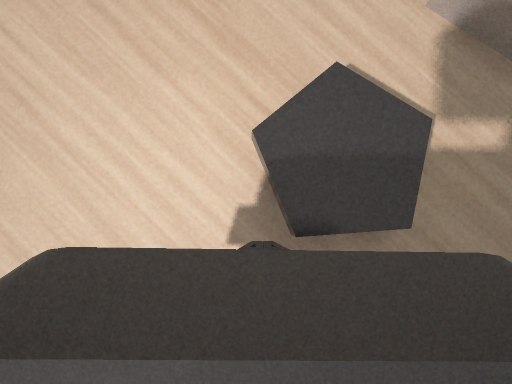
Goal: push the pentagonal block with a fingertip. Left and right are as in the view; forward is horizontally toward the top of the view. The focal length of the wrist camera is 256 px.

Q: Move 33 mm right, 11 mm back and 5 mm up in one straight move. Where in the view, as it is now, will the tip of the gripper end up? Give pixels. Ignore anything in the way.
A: [348, 275]

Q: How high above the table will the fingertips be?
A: 12 mm

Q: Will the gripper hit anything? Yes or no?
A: No
